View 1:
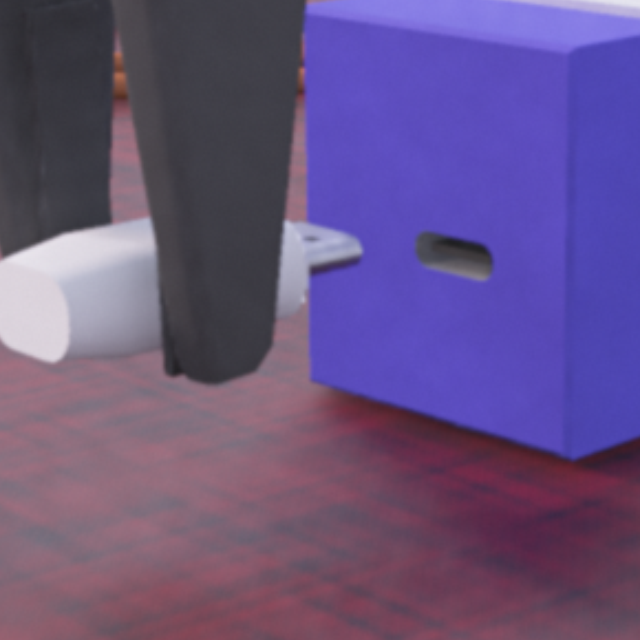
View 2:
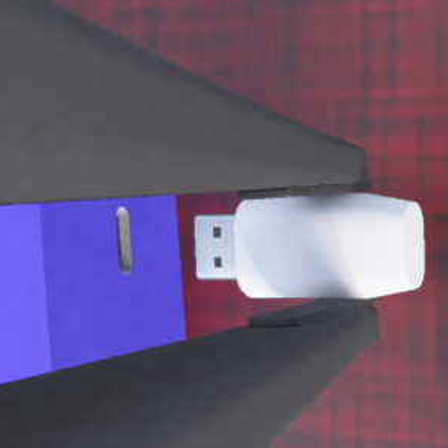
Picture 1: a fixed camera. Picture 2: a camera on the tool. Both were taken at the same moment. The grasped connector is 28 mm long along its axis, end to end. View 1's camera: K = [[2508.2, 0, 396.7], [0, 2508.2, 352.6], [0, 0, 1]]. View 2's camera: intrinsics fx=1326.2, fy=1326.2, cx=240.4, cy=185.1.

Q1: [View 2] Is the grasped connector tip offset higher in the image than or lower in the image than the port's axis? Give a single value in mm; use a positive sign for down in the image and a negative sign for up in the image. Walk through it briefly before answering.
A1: Tip at (198, 247), port at (123, 241)
Gap along the axis ≈ 12.8 mm
Pushed straight in, it lands at (111, 251)
Its miss has a component of 10.0 px down in the image
Scale that way ≈ 7.73 px/mm
Offset = 10.0 / 7.73 = 1.3 mm
Final answer: 1.3
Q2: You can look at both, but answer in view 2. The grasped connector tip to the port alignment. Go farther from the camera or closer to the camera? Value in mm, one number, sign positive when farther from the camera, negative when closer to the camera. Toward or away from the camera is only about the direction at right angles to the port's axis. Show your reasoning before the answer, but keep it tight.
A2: View 2: tip at (198, 247), port at (123, 241)
View 1: tip at (328, 243), port at (453, 255)
Let g be the gap along the axis, d the offset away from view 2's camera, and s the offset downward in view 2
s ≈ 1.3 mm
In view 2 it looks 9.2 mm out along the axis: 0.84 g + 0.54 d = 9.2
In view 1 it looks -3.3 mm across the axis (down is positive): 0.93 d - 0.38 s = -3.3
Solving: g = 12.9 mm, d = -3.0 mm
Final answer: 3.0
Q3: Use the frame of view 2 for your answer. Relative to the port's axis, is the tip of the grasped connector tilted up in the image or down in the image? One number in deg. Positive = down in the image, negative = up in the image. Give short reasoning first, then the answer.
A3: Tip at (198, 247)
20 mm back along its center line: (348, 245)
If it were straight, that would be at (347, 238)
The difference has a component of 7.2 px down in the image
At about 8.55 px/mm, that's 7.2 / 8.55 = 0.8 mm
Its back end leans asin(0.8 / 20) = 2° that way, so its tip points up in the image
Final answer: -2
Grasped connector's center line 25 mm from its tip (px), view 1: (64, 302)
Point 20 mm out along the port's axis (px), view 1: (271, 302)
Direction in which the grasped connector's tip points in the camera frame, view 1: [0.74, -0.20, 0.65]
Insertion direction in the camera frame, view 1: [0.71, -0.20, 0.68]
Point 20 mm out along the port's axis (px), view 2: (260, 232)
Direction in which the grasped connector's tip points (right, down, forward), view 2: [-0.89, 0.03, 0.46]
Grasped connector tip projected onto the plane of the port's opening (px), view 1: (442, 216)
